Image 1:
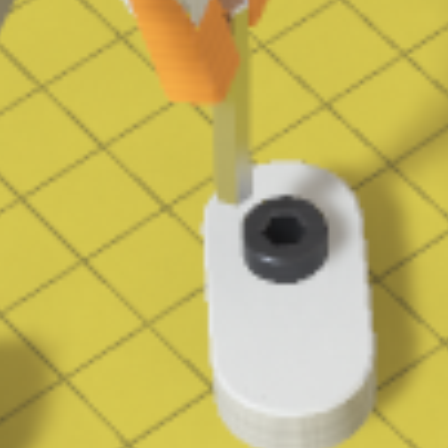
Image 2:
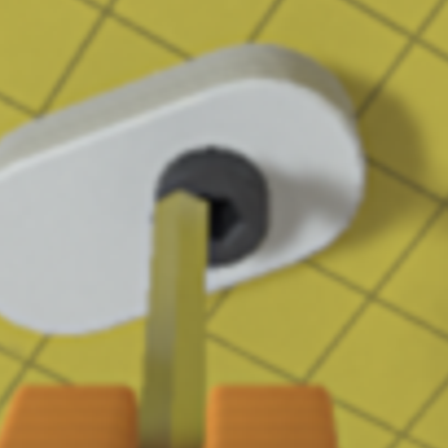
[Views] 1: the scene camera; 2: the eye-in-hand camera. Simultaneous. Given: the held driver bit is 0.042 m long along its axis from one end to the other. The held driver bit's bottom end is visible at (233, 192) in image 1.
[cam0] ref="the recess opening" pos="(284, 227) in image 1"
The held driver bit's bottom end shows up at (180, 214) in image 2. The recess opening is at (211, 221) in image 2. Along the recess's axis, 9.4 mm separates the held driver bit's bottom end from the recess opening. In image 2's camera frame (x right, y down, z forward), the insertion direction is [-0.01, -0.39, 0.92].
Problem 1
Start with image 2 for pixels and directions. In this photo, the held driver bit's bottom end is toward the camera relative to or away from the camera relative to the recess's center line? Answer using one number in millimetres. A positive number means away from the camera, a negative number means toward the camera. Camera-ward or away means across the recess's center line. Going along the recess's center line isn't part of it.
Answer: -6.3

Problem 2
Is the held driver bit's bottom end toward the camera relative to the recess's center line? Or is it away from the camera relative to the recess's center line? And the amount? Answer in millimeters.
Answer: 6.3 mm toward

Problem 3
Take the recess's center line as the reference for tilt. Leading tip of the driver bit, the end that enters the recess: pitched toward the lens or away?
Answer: Toward the lens

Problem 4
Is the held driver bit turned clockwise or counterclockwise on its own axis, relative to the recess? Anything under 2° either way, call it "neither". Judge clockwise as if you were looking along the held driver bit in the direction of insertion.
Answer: Clockwise
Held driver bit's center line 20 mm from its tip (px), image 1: (230, 102)
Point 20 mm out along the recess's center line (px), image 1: (278, 140)
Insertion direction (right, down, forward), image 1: [0.01, 0.54, 0.84]
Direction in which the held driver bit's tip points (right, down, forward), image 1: [-0.03, 0.54, 0.84]
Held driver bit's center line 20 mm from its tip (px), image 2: (176, 342)
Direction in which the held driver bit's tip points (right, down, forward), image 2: [-0.03, -0.42, 0.91]
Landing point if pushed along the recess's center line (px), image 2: (183, 168)
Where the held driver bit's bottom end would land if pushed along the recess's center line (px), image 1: (236, 232)
